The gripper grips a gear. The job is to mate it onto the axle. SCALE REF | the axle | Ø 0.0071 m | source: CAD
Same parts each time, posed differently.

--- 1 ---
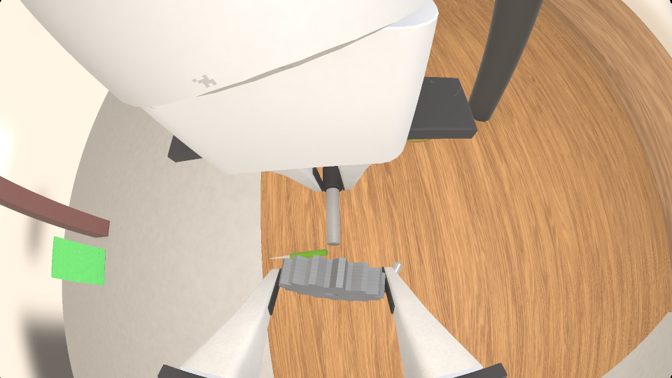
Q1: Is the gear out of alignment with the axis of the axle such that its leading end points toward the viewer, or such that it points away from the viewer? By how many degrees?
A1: 8° away
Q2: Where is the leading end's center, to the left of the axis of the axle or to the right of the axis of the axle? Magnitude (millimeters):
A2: 0 mm

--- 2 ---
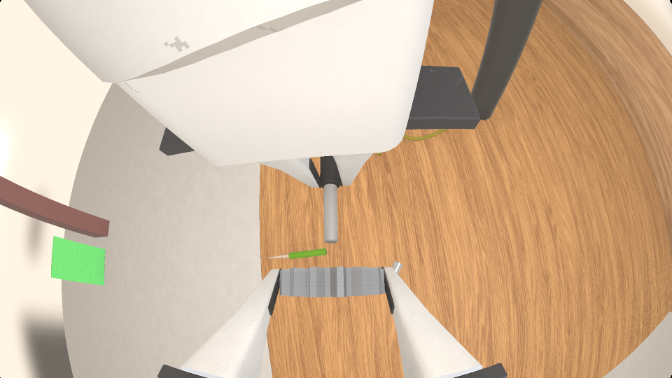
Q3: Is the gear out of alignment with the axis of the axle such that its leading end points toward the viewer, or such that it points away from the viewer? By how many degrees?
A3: 0°
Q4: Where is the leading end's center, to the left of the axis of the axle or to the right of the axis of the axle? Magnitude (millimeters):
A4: 0 mm

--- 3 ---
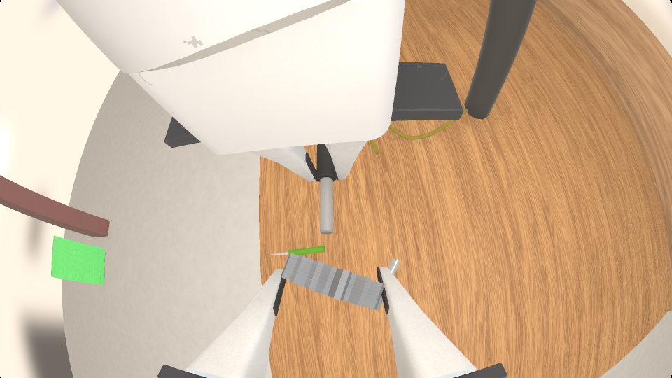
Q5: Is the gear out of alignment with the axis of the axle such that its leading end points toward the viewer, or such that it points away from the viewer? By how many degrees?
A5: 1° toward
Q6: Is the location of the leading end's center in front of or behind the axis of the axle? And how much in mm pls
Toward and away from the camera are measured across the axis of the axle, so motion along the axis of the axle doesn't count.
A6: 3 mm in front
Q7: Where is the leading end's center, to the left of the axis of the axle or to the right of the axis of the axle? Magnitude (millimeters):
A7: 5 mm right

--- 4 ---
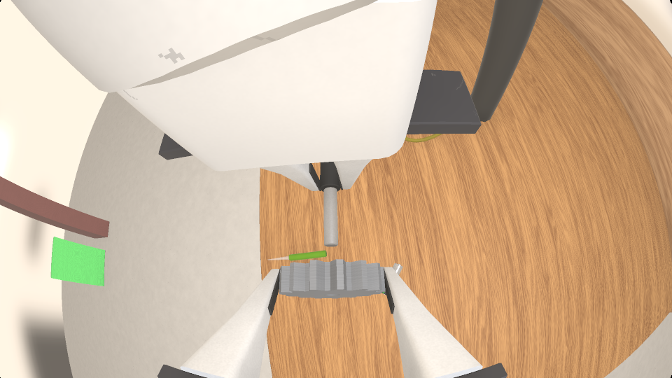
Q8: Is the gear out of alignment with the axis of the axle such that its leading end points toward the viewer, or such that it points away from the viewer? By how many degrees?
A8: 6° away
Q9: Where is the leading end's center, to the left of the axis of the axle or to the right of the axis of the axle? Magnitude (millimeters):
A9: 0 mm

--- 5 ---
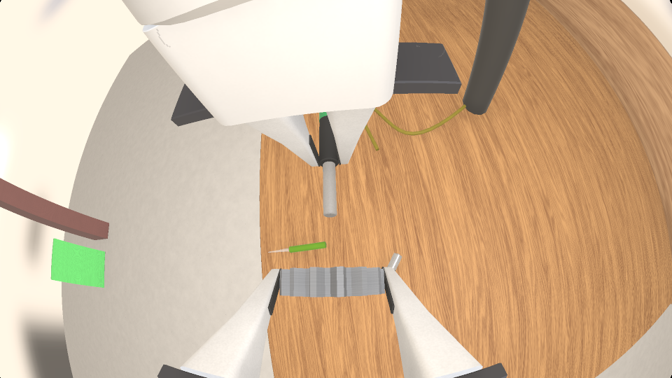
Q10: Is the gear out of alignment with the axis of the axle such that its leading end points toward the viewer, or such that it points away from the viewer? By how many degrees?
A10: 1° toward
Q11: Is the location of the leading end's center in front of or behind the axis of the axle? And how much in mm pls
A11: 0 mm
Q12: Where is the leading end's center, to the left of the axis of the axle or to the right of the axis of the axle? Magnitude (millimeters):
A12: 0 mm

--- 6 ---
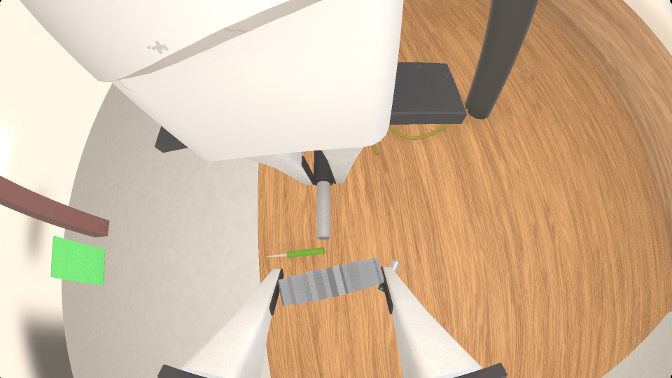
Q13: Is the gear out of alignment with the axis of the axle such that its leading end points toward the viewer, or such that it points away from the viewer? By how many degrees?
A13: 0°
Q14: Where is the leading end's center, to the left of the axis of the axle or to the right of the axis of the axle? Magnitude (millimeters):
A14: 2 mm right

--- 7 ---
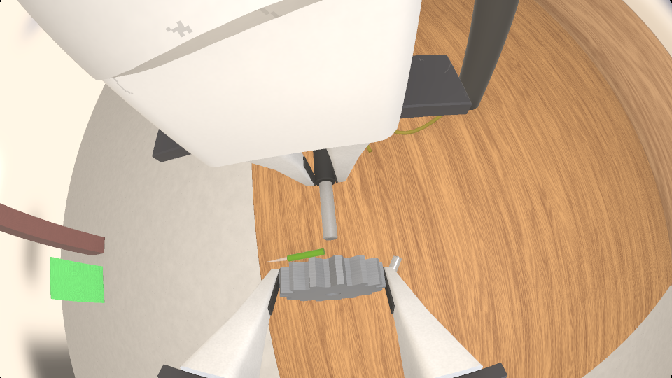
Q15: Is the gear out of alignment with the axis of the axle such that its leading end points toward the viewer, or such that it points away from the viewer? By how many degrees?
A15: 9° away
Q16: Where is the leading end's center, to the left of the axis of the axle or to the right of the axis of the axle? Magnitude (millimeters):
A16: 1 mm left

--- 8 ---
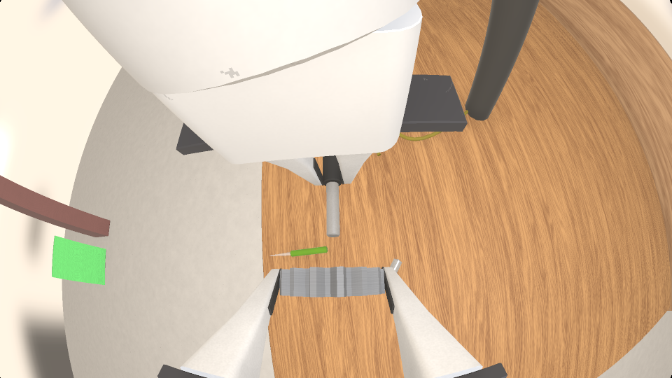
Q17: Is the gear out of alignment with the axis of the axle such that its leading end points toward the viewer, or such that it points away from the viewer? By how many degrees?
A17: 0°
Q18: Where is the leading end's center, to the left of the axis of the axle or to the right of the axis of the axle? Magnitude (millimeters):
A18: 1 mm left
